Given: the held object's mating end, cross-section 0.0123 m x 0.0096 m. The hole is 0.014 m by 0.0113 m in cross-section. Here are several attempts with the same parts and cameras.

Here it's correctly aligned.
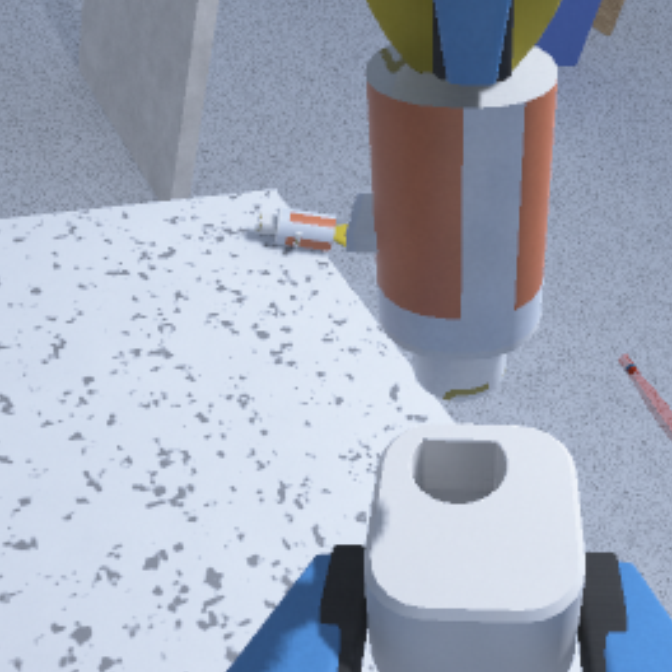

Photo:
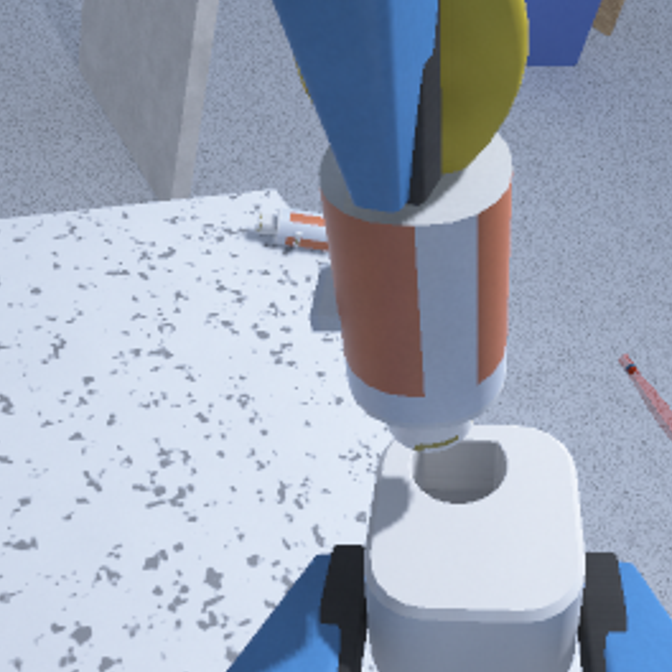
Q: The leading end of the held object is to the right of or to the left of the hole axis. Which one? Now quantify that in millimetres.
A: left, 4.0 mm

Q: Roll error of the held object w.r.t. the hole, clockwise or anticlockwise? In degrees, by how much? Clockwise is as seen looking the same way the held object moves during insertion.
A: anticlockwise, 1°

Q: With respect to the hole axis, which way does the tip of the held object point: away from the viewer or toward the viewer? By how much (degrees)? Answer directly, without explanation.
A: away, 7°
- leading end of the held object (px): (430, 416)
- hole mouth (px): (458, 463)
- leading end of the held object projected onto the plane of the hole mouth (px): (431, 464)
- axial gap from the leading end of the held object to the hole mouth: 9.6 mm

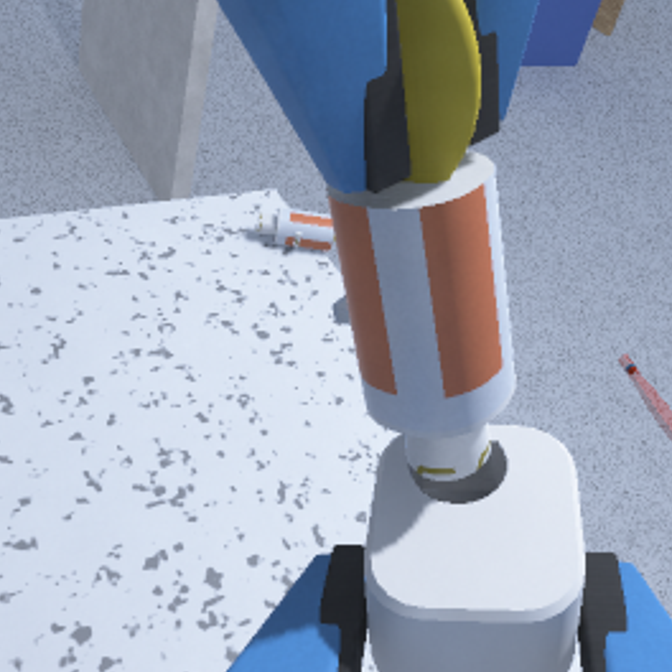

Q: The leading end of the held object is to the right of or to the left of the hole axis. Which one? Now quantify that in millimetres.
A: left, 1.3 mm

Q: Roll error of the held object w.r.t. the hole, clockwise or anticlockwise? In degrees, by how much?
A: clockwise, 28°

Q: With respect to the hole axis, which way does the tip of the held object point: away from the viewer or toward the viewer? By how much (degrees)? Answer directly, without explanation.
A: toward, 9°
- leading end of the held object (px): (449, 452)
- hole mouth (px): (458, 463)
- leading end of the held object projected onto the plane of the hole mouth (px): (449, 458)
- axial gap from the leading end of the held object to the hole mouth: 1.2 mm

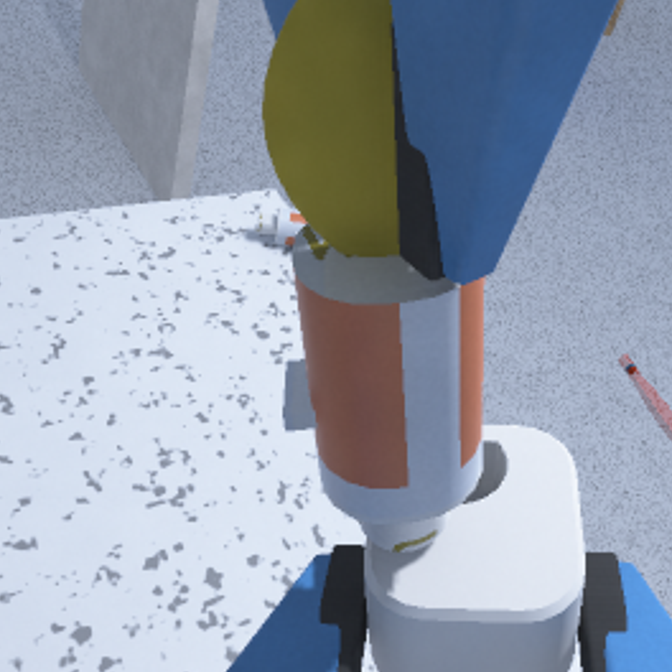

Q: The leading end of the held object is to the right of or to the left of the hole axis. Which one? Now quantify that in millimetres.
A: left, 7.6 mm

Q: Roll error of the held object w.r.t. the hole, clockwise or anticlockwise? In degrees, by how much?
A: anticlockwise, 9°

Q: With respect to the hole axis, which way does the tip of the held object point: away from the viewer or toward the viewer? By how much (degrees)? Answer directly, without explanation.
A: 0°
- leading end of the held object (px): (404, 513)
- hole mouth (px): (458, 463)
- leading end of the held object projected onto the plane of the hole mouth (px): (404, 521)
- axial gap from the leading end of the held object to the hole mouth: 1.5 mm

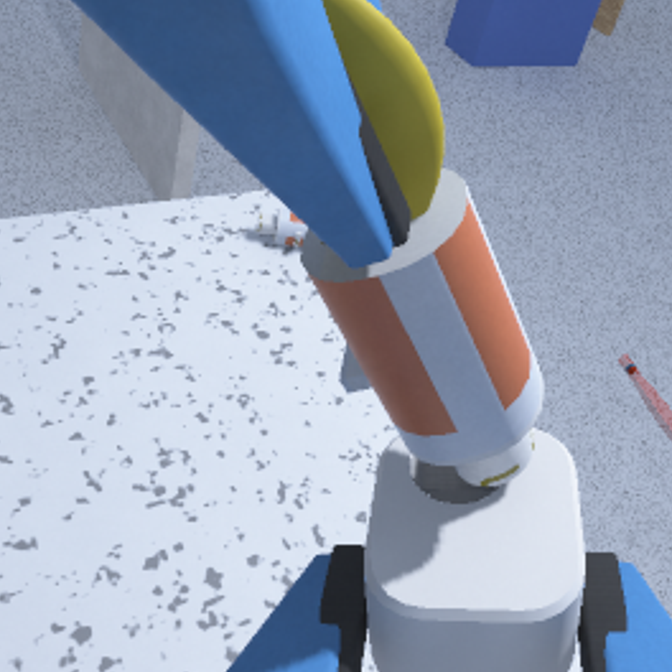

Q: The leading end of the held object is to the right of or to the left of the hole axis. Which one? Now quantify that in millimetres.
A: right, 5.2 mm

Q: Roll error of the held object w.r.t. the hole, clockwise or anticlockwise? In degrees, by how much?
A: 0°

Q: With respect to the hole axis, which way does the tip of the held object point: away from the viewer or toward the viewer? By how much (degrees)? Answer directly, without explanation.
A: away, 4°
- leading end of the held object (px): (494, 451)
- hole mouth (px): (458, 463)
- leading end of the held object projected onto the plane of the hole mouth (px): (494, 462)
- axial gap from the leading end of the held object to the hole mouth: 2.3 mm

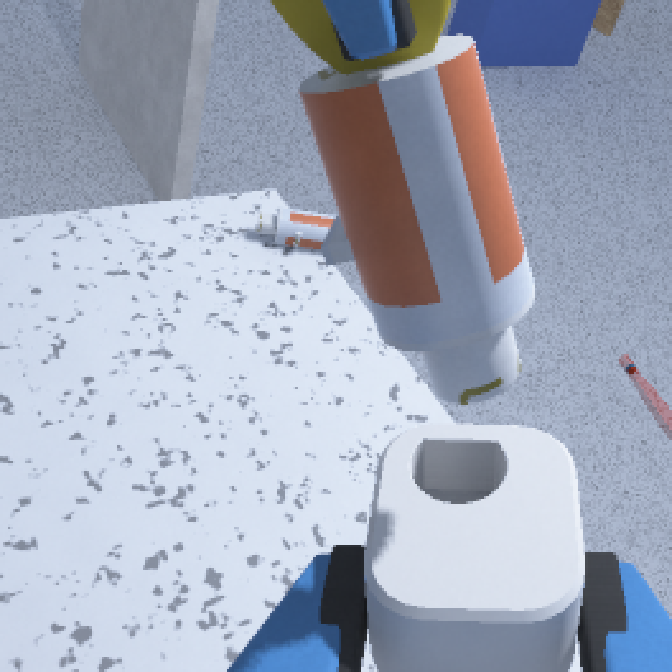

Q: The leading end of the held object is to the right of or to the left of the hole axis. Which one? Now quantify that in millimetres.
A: right, 2.4 mm

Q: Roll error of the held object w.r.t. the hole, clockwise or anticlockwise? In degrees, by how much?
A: 0°

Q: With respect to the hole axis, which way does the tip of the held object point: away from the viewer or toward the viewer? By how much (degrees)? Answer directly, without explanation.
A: toward, 10°
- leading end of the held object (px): (477, 377)
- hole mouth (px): (458, 463)
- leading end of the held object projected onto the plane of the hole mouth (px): (474, 471)
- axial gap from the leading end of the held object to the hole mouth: 18.1 mm
